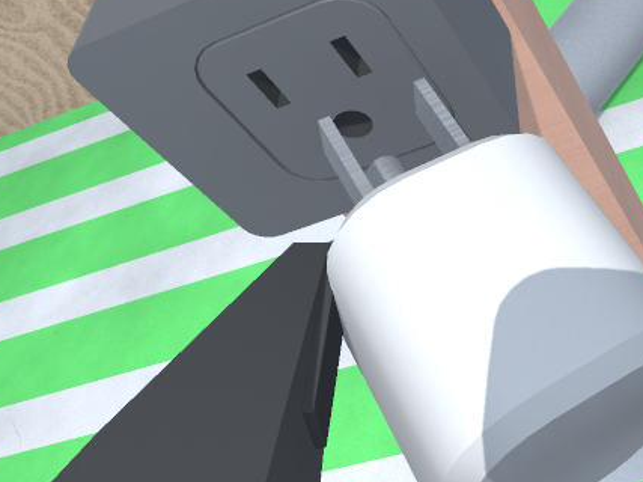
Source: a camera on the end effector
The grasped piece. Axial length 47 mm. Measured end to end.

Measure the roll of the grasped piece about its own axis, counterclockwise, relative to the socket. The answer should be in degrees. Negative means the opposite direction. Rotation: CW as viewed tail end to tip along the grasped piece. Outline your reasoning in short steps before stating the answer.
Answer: Across its tip, its midline runs from (325, 160) to (425, 117)
Matched to the socket, that would run from (332, 172) to (420, 105)
So it's rolled about 24° clockwise
So: -24
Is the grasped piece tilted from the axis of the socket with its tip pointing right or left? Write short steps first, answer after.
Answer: Tip at (376, 138)
30 mm back along its center line: (493, 322)
If it were straight, that would be at (363, 346)
The difference has a component of 130.7 px right
At about 9.25 px/mm, that's 130.7 / 9.25 = 14.1 mm
Its tail end leans asin(14.1 / 30) = 28° that way, so its tip points left
So: left
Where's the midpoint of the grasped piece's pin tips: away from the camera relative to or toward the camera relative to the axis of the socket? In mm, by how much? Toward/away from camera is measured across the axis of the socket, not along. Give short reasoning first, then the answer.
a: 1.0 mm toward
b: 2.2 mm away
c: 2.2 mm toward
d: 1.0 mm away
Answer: Tip at (376, 138), socket at (330, 98)
Gap along the axis ≈ 9.0 mm
Pushed straight in, it lands at (379, 90)
Its miss has a component of 11.8 px toward the camera
Scale that way ≈ 5.25 px/mm
Offset = 11.8 / 5.25 = 2.2 mm
So: c
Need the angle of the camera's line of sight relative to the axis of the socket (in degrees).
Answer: 44
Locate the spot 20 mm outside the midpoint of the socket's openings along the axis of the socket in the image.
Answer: (316, 213)
